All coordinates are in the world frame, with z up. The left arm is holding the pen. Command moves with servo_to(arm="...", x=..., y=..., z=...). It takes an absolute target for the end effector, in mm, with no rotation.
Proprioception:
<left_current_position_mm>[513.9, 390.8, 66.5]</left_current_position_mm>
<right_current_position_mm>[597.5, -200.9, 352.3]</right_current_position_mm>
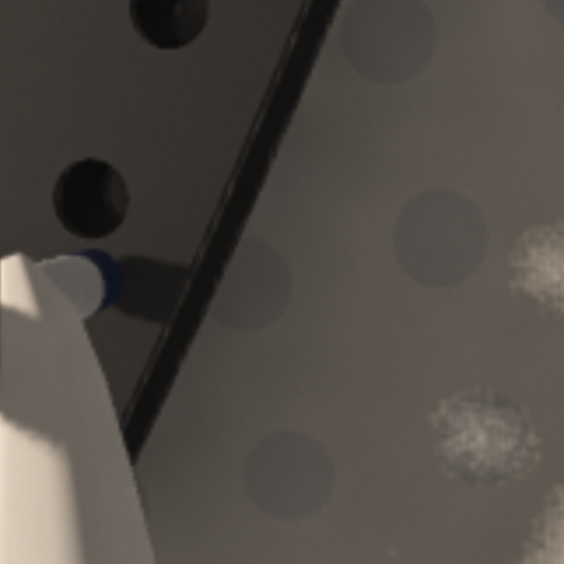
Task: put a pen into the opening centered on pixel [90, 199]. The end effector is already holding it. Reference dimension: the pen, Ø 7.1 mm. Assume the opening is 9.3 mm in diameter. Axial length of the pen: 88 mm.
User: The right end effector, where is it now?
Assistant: [597.5, -200.9, 352.3]
